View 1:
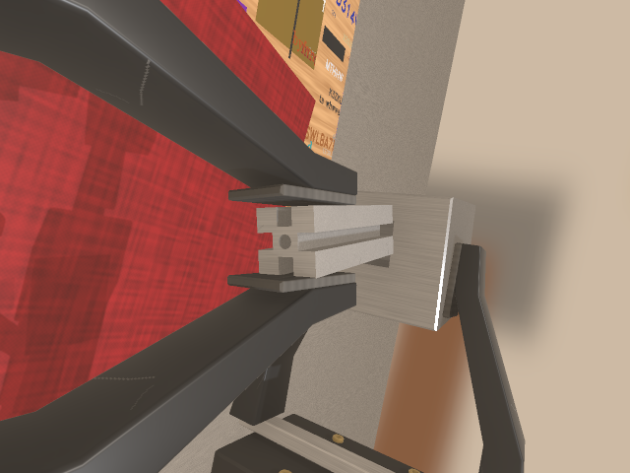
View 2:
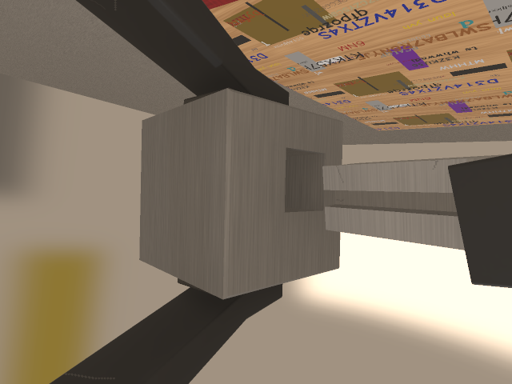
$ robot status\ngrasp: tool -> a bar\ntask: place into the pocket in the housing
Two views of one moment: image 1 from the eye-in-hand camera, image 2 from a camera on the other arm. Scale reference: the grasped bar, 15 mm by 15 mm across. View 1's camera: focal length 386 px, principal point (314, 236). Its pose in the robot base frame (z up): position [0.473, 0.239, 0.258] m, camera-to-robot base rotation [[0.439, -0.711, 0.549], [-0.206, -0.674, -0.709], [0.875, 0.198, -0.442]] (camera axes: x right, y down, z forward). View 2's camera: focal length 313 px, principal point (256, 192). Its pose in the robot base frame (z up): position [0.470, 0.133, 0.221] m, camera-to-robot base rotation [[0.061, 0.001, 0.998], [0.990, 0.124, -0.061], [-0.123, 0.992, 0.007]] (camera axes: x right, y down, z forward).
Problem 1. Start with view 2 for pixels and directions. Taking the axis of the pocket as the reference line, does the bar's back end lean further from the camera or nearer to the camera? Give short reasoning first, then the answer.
If it were straight, the bar would be seen about 57° from end-on
It's seen about 54° from end-on
Its back end leans 57 - 54 = 3° nearer to the camera, so its leading end points further from the camera
=> nearer
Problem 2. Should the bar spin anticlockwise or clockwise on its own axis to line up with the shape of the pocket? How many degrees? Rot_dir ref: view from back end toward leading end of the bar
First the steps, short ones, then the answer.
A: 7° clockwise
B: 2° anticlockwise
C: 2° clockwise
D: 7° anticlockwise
Across its leading end, its midline runs from (342, 164) to (345, 224)
Matched to the pocket, that would run from (344, 164) to (342, 224)
So it's rolled about 7° anticlockwise
=> A
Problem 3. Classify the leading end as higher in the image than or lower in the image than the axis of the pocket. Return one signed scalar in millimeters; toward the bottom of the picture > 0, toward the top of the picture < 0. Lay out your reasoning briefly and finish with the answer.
Leading end at (343, 194), pocket at (306, 181)
Gap along the axis ≈ 8.5 mm
Pushed straight in, it lands at (316, 193)
Its miss has a component of 12.6 px toward the bottom of the picture
Scale that way ≈ 3.78 px/mm
Offset = 12.6 / 3.78 = 3.3 mm
=> 3.3
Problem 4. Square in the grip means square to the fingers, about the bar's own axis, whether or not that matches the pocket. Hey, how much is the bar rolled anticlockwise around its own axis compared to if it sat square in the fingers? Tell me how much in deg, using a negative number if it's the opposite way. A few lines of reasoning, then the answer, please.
Across its leading end, its midline runs from (342, 164) to (345, 224)
Square in the fingers, that would run from (342, 164) to (345, 224)
So it's rolled about 0°
=> 0
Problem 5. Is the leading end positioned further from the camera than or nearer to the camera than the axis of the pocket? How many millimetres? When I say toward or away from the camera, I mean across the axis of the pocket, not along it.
4.3 mm further
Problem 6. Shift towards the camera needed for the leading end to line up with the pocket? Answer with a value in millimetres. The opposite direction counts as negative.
4.3
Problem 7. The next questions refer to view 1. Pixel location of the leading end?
(370, 229)
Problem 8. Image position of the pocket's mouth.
(369, 241)
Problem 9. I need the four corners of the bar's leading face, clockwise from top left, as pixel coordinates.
(348, 206), (392, 205), (393, 253), (349, 252)
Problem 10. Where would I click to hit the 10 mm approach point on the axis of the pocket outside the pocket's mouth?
(357, 242)
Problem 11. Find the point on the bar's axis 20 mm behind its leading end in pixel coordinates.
(341, 233)
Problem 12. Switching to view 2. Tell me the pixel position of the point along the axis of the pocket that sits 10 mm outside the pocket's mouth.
(339, 180)
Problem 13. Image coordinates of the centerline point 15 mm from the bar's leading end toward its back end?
(403, 196)
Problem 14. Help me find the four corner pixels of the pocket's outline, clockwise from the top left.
(286, 147), (325, 153), (323, 210), (284, 212)
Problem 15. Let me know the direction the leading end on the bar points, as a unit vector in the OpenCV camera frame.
[-0.62, -0.02, 0.78]
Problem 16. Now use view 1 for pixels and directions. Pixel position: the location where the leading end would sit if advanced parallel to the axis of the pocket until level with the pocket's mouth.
(379, 229)
